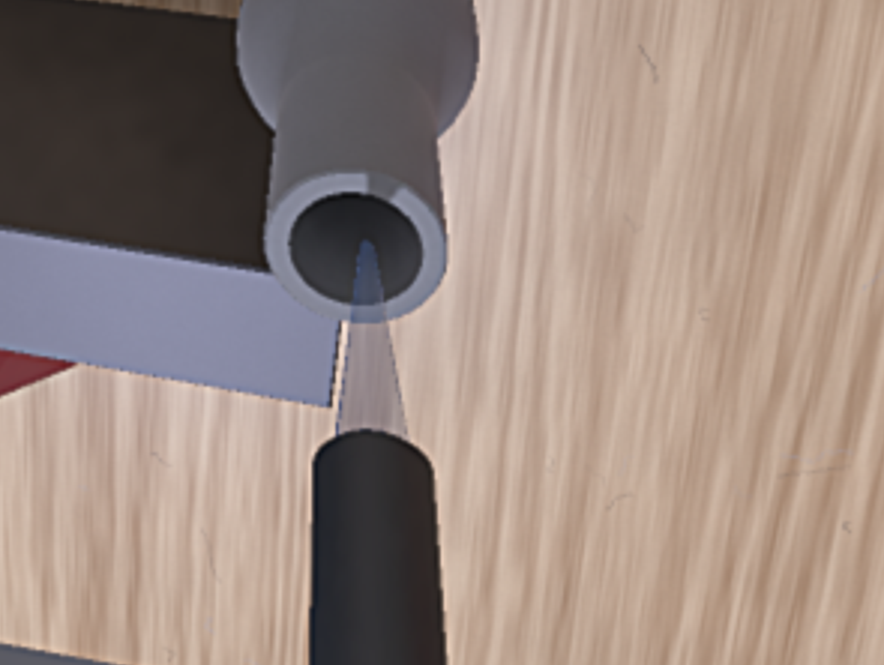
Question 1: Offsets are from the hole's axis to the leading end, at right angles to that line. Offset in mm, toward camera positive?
2.8 mm
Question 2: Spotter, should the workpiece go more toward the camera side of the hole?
No
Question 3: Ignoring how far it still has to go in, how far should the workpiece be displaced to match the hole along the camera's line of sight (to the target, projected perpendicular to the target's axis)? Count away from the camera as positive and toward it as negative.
+2.8 mm
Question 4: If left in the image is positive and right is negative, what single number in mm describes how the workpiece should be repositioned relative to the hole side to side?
+1.3 mm
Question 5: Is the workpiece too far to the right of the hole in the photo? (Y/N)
Y
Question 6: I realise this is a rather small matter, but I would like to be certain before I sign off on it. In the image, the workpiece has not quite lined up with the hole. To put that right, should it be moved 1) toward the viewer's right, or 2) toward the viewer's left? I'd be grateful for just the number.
2
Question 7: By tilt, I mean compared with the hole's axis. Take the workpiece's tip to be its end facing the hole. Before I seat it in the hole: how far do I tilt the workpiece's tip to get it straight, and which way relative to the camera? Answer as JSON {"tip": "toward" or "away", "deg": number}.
{"tip": "away", "deg": 10}
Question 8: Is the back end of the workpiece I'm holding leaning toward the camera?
No.
